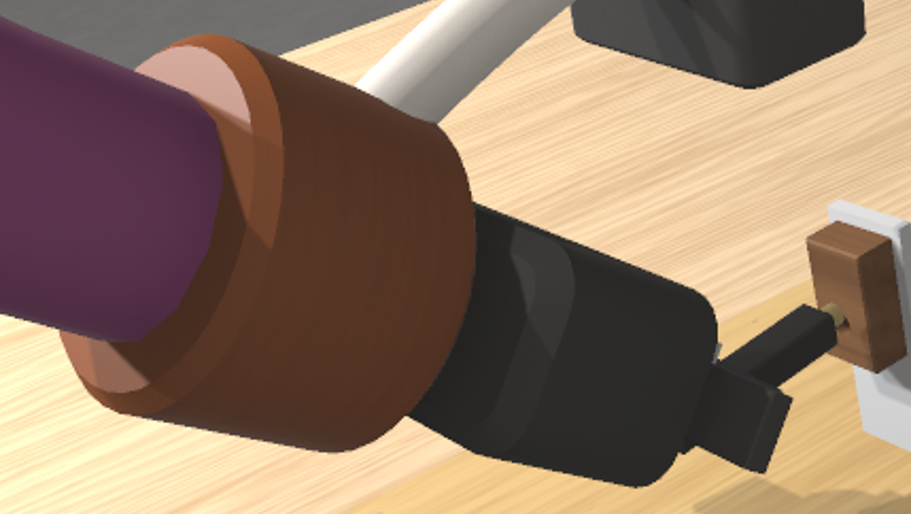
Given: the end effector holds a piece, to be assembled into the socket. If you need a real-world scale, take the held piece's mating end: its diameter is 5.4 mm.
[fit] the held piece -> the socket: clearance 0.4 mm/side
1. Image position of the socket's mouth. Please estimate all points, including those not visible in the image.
x=841, y=323
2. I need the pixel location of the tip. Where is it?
x=835, y=313
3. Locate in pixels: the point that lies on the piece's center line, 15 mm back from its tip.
x=790, y=345
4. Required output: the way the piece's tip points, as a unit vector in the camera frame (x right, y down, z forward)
[0.70, -0.52, 0.49]
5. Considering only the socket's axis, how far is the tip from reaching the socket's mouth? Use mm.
6 mm
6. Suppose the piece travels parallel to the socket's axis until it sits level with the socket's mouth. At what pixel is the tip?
x=854, y=302
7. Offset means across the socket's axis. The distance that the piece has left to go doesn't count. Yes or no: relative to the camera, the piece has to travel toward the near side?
No
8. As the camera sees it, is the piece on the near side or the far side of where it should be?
the near side
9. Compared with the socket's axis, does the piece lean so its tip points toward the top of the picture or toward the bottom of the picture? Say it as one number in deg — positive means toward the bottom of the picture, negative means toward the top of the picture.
-4
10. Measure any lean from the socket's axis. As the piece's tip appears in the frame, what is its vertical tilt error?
Tip tilted up
